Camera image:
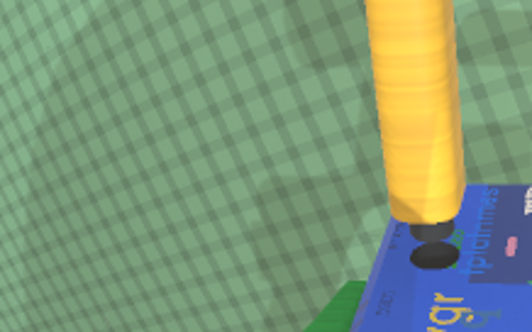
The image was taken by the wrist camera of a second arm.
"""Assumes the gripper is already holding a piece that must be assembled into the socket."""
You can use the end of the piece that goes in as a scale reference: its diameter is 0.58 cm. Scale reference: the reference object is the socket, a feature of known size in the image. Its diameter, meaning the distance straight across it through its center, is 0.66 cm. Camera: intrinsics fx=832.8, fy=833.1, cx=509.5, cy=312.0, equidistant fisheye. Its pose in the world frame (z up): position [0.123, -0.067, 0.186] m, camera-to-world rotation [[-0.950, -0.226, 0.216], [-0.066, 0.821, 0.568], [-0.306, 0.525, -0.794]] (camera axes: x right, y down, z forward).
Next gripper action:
It's lined up and straight, so guide it straight in.
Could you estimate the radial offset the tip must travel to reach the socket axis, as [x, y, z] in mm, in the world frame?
[0.0, 0.0, 0.0]
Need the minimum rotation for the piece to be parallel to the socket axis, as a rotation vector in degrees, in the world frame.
[0, 0, 0]
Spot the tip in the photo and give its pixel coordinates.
(432, 230)
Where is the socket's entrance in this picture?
(435, 255)
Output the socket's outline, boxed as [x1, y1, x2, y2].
[410, 241, 460, 270]
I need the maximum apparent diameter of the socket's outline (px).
50
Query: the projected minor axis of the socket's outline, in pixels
28
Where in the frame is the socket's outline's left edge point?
(409, 258)
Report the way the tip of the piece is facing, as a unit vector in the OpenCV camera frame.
[0.03, 0.78, 0.62]
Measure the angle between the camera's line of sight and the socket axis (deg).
55.8
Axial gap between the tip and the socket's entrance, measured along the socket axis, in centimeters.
0.38 cm
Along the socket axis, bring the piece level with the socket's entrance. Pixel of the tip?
(435, 255)
